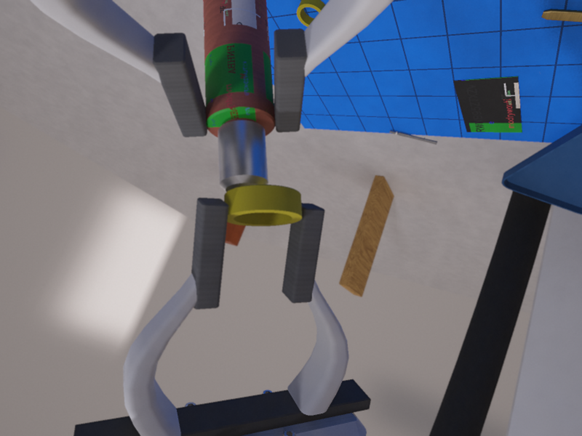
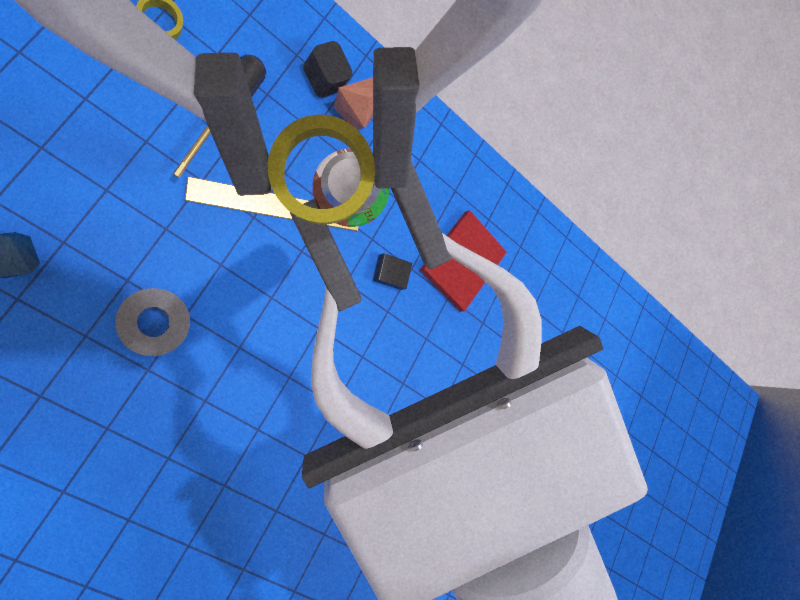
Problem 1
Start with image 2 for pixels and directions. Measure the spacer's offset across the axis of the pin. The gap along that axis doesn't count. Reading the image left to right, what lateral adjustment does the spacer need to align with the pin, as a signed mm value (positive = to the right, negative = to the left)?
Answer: +7.7 mm

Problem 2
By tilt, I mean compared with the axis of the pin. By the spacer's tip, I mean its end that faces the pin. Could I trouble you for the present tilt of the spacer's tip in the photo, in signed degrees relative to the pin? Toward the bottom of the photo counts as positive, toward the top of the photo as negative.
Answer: +4°

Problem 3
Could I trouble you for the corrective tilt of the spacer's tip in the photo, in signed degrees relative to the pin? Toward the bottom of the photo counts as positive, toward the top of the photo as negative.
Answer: -4°

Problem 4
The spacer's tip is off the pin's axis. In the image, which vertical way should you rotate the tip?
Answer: Up

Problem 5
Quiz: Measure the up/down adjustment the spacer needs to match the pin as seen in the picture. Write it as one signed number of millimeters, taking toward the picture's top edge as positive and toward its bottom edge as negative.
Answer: -1.9 mm
